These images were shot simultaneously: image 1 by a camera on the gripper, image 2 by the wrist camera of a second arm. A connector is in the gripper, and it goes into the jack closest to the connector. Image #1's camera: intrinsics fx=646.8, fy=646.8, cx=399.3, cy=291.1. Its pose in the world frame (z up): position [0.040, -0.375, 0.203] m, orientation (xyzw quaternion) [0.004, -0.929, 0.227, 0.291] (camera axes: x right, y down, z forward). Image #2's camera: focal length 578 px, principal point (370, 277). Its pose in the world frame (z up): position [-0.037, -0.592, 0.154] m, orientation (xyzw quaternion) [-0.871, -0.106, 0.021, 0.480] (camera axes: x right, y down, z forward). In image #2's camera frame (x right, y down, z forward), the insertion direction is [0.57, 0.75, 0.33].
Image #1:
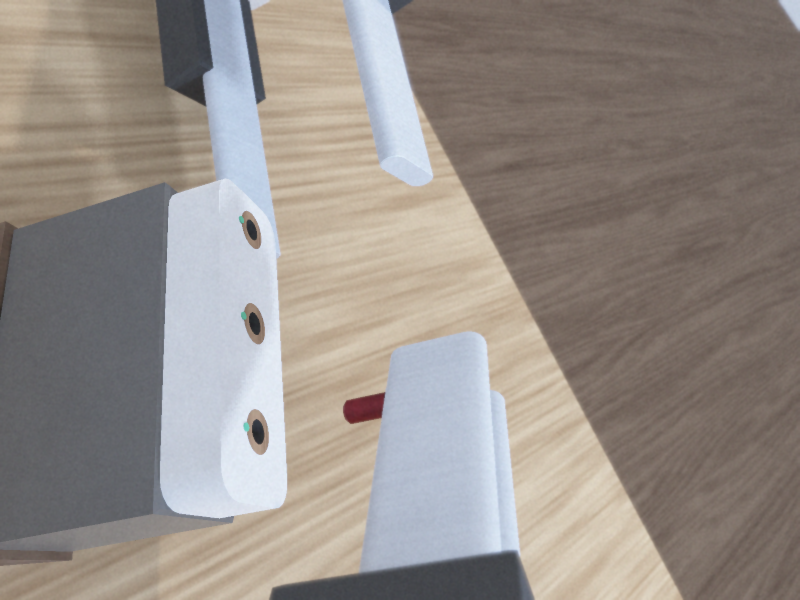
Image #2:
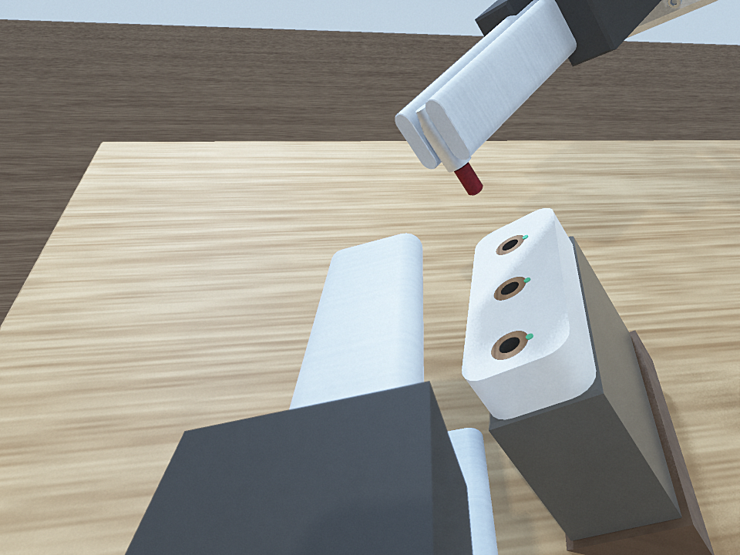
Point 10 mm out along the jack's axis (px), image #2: (495, 221)
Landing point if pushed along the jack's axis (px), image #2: (510, 244)
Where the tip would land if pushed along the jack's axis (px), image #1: (257, 431)
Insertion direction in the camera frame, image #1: [-0.95, 0.24, 0.22]
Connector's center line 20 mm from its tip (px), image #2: (444, 140)
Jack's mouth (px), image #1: (258, 431)
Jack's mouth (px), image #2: (510, 245)
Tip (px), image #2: (476, 192)
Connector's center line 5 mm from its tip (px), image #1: (366, 408)
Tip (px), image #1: (346, 412)

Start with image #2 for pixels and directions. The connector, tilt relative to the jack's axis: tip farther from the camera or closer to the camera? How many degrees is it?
0.2 deg closer

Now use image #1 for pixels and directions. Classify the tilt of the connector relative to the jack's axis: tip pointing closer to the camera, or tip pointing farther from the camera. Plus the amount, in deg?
0.1 deg farther

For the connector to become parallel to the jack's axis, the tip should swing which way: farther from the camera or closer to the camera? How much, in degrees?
0.1 deg closer
